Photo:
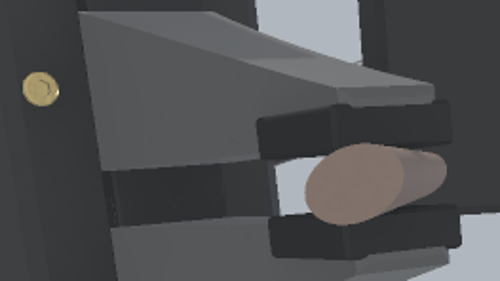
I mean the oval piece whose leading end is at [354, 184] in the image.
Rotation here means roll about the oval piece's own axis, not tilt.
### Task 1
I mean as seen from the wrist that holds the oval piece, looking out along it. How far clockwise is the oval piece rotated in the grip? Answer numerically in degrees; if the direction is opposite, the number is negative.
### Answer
20
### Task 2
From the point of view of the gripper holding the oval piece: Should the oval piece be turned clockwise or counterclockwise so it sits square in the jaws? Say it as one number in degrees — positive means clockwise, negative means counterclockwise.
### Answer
-20
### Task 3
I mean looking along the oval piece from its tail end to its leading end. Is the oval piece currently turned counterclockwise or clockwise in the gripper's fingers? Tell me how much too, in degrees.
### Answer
Clockwise, 20°
